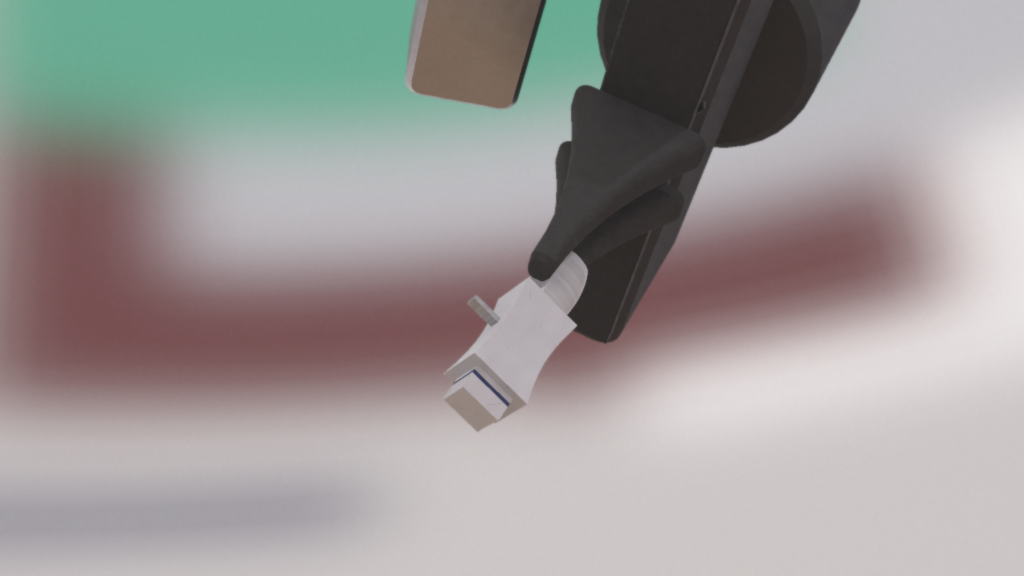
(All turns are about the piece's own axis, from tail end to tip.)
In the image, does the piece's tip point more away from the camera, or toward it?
Toward
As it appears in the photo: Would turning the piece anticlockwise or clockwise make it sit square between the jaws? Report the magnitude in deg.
27 deg anticlockwise
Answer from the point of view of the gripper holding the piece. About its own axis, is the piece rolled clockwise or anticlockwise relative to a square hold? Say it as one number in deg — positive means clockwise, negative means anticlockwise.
-27
